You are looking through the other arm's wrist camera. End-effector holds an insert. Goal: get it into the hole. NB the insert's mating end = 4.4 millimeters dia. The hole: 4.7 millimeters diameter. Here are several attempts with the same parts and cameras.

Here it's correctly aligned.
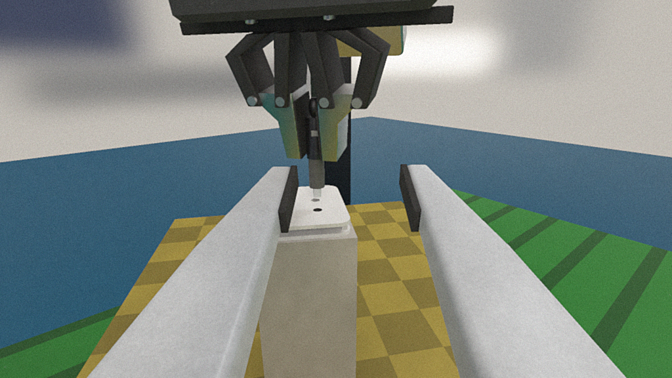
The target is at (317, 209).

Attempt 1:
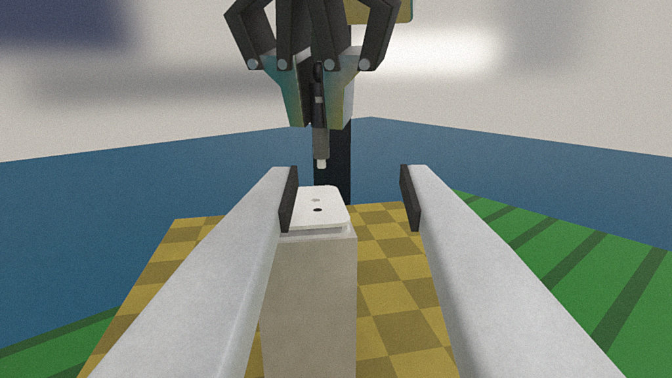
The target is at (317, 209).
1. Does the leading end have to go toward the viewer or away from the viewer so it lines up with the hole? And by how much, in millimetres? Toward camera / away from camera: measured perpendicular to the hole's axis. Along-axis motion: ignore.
2.4 mm away

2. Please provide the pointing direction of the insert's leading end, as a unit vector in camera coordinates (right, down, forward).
[0.01, 0.93, 0.37]

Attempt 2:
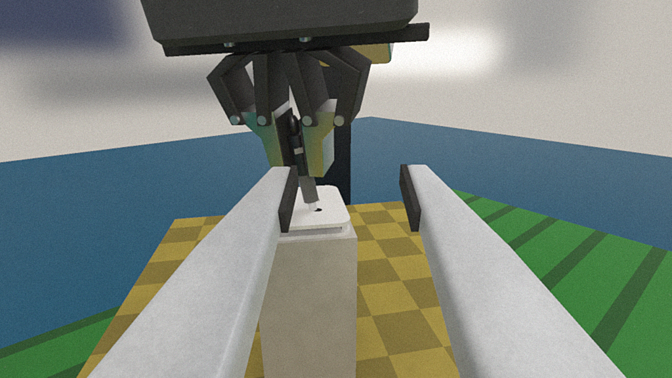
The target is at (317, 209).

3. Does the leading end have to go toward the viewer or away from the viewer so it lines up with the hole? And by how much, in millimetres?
0.2 mm away

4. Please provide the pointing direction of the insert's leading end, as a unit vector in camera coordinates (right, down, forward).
[0.18, 0.91, 0.36]

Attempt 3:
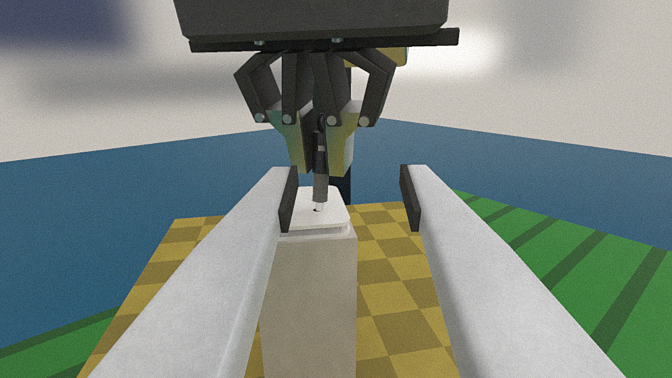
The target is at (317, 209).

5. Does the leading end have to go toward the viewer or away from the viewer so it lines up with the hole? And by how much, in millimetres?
0.5 mm away

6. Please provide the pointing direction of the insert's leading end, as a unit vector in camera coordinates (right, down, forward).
[-0.05, 0.95, 0.30]

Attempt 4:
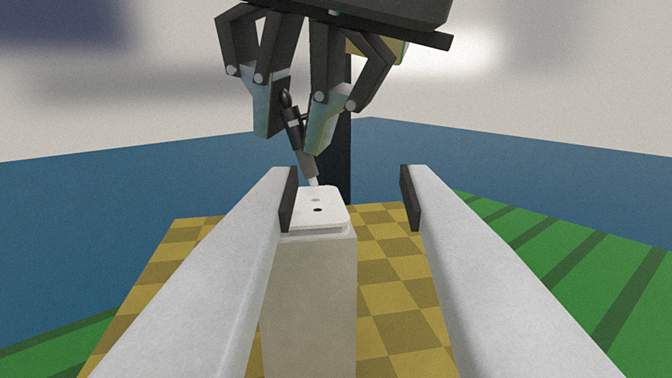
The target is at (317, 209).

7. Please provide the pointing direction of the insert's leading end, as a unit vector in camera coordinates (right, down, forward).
[0.29, 0.92, 0.28]

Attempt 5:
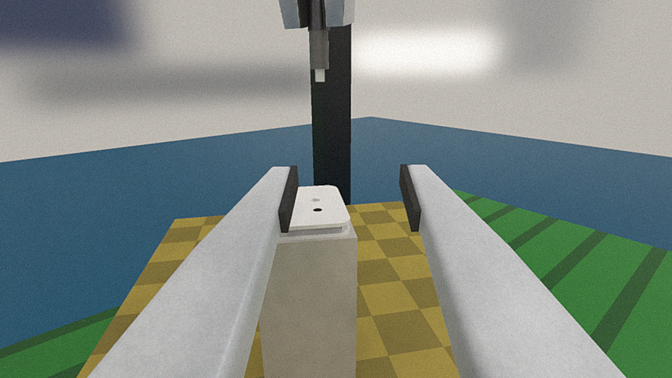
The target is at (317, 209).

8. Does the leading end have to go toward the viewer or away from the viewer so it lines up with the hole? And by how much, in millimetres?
7.6 mm away

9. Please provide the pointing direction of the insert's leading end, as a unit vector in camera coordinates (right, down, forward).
[0.01, 0.95, 0.31]

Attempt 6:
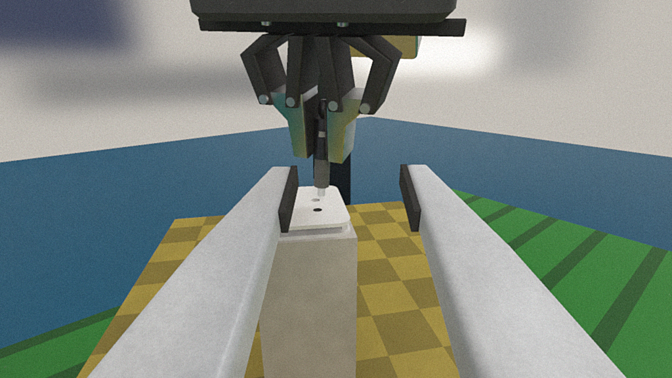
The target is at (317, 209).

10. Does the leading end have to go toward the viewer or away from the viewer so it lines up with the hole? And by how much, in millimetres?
4.2 mm toward

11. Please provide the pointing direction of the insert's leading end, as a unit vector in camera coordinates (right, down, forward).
[-0.05, 0.94, 0.34]

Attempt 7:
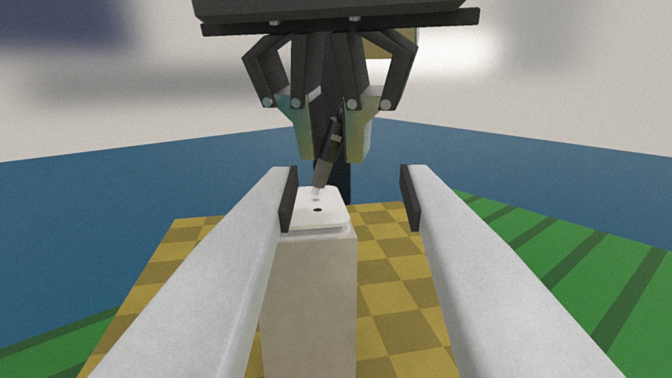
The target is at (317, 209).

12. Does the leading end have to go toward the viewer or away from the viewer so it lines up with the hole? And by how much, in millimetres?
2.7 mm toward

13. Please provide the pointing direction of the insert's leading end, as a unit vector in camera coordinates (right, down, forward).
[-0.32, 0.86, 0.40]
